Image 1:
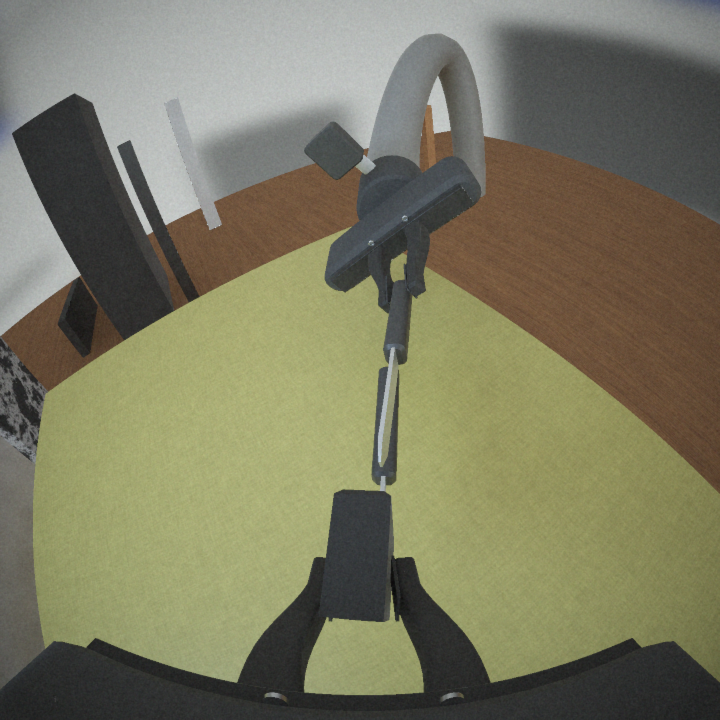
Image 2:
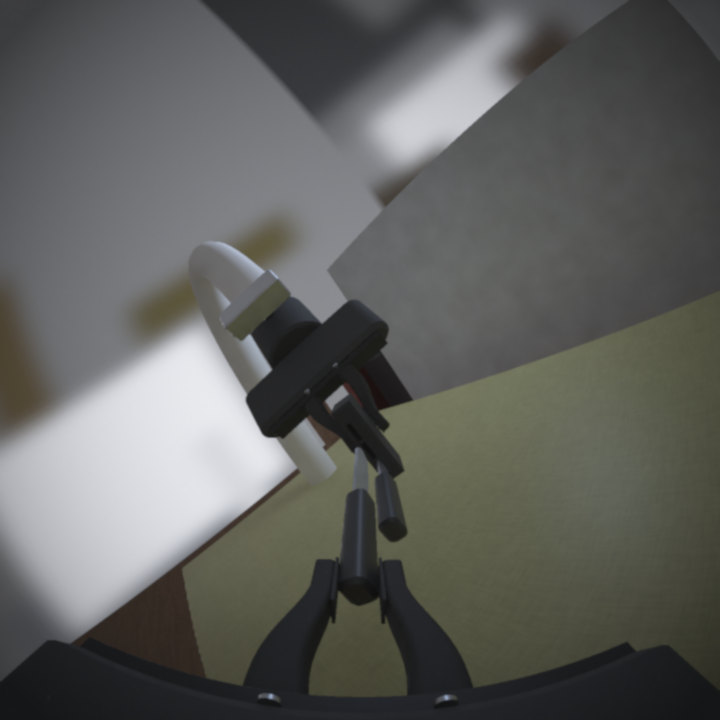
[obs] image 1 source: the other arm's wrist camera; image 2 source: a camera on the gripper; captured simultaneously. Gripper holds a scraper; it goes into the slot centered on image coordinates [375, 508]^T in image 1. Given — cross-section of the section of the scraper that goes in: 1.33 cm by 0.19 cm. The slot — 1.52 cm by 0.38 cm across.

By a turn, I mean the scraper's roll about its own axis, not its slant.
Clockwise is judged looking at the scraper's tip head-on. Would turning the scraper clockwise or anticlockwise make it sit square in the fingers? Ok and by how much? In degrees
30 deg anticlockwise
